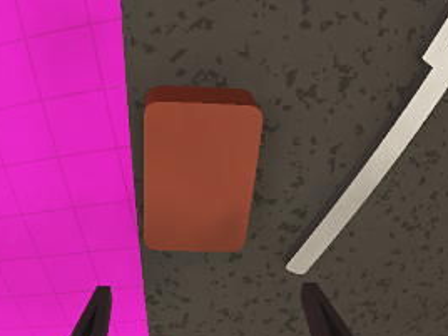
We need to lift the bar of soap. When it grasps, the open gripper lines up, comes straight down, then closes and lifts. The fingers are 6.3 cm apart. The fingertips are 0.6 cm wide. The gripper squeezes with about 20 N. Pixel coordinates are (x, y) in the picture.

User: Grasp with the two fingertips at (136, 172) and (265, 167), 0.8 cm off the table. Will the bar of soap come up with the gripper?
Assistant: Yes
